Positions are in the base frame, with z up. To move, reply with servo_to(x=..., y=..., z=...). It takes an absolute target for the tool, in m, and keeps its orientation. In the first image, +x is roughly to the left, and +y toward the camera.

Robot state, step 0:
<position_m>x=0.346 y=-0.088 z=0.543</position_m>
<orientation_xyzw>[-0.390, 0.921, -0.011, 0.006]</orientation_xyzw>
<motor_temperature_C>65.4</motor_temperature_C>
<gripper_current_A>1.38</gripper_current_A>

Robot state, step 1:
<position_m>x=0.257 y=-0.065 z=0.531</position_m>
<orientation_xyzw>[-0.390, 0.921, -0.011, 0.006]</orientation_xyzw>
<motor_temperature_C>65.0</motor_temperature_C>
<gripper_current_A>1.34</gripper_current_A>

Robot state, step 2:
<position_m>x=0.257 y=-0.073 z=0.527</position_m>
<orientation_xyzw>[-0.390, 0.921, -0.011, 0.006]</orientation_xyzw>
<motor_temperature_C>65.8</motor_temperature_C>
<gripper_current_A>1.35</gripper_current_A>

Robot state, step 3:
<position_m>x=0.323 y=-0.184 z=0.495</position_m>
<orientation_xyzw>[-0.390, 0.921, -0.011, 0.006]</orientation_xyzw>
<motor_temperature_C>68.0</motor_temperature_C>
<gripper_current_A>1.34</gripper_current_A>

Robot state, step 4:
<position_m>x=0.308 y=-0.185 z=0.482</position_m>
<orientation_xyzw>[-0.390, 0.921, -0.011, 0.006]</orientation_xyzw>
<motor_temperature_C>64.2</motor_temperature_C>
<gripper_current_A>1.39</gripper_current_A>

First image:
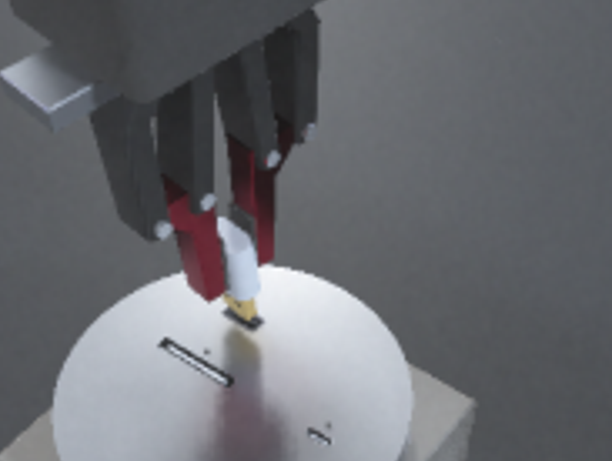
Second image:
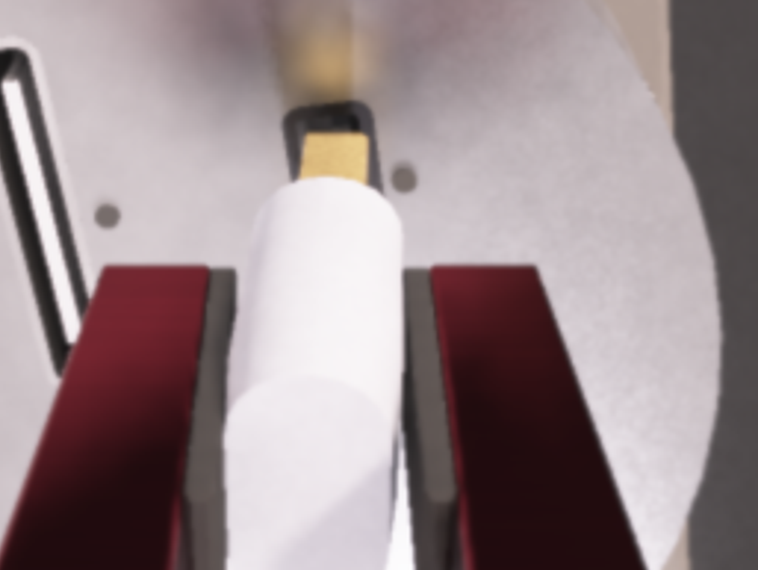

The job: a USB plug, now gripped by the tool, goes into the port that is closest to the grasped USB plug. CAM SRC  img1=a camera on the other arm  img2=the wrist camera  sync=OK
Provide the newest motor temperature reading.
64.2 C
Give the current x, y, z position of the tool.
x=0.308 y=-0.185 z=0.482
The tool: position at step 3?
x=0.323 y=-0.184 z=0.495
